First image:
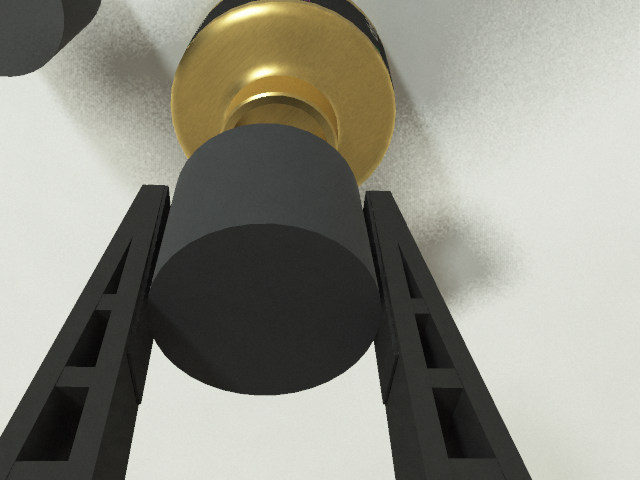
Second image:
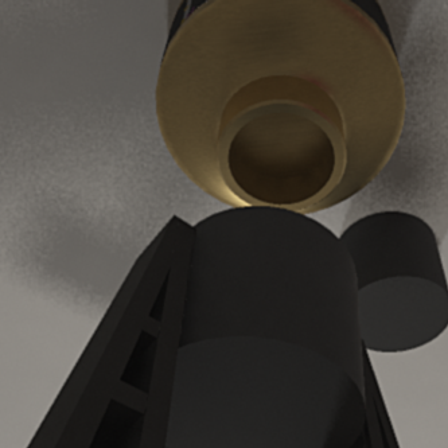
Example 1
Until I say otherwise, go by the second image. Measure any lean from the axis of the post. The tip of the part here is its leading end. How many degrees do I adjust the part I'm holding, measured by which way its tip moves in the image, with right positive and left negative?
-3°
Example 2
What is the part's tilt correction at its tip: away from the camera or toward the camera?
The tip needs 3° toward the camera.
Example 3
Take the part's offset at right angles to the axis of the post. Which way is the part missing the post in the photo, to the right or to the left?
It's missing it to the left.
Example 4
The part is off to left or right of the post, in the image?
Left
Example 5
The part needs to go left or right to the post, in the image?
Right
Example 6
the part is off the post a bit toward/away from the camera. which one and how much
away, 4.0 mm
